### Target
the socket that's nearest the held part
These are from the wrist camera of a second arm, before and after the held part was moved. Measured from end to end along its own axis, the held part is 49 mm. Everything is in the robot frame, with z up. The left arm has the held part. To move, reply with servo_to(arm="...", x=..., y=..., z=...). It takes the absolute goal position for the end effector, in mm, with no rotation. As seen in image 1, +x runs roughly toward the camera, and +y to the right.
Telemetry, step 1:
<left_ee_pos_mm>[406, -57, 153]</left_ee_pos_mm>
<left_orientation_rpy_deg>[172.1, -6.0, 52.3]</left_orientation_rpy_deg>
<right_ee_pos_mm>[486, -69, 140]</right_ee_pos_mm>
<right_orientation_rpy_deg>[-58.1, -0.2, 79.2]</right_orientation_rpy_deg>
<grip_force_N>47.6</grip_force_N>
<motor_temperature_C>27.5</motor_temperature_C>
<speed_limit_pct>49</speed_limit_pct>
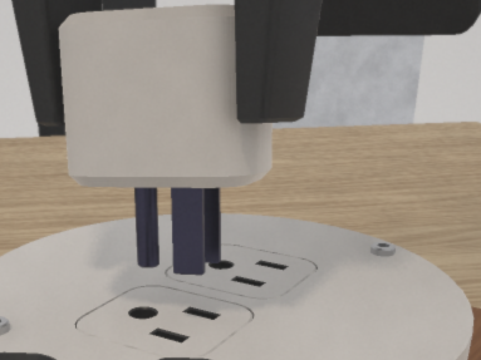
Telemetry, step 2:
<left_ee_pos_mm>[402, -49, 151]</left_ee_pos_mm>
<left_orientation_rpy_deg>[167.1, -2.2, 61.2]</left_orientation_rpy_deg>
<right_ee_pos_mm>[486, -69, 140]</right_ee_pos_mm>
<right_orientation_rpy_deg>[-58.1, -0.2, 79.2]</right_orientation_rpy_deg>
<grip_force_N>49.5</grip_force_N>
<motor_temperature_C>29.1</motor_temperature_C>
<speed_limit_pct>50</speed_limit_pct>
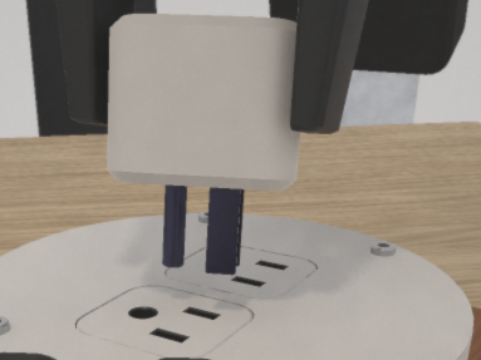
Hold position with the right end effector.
servo_to(arm="right", x=486, y=-69, z=140)
